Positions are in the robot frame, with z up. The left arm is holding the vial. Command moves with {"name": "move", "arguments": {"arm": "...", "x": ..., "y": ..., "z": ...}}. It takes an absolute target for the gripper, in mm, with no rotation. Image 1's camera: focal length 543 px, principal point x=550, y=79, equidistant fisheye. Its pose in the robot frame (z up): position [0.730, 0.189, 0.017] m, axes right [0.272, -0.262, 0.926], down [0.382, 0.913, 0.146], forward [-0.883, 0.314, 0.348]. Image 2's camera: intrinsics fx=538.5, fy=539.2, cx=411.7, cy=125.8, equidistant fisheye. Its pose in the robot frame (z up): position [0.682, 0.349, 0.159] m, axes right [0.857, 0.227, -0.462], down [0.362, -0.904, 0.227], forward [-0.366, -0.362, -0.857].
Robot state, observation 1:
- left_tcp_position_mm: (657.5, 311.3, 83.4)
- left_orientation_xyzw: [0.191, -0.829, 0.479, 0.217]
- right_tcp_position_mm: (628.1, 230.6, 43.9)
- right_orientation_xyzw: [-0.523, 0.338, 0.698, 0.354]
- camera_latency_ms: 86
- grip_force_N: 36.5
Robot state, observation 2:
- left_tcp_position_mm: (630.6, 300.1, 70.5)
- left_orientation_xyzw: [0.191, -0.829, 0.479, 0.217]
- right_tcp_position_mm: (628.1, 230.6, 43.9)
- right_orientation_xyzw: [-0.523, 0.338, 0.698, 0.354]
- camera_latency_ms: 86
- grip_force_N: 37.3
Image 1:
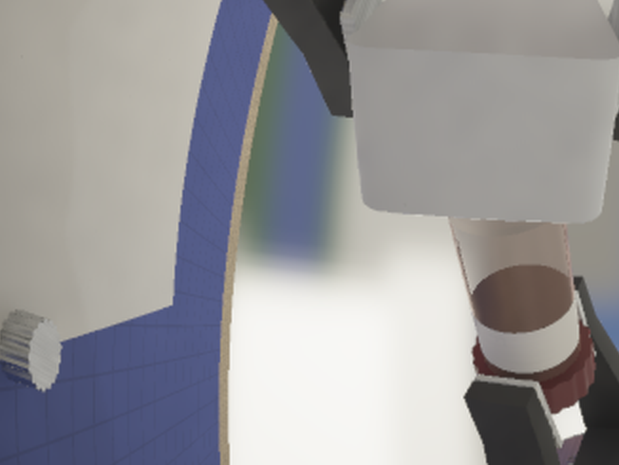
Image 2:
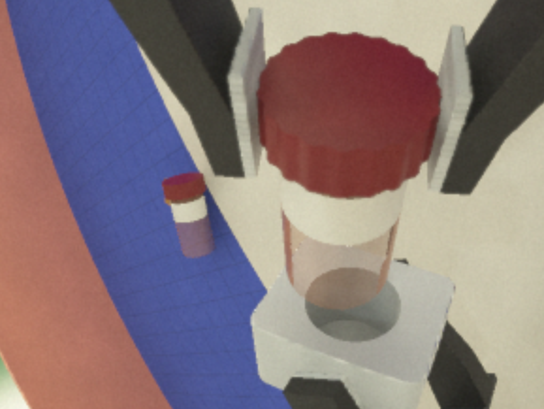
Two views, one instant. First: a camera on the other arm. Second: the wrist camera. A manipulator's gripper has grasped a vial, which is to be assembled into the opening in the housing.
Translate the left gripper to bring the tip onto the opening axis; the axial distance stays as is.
{"name": "move", "arguments": {"arm": "left", "x": 634.2, "y": 300.9, "z": 66.4}}
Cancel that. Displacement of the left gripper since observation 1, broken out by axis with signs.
(-26.9, -11.2, -12.9)
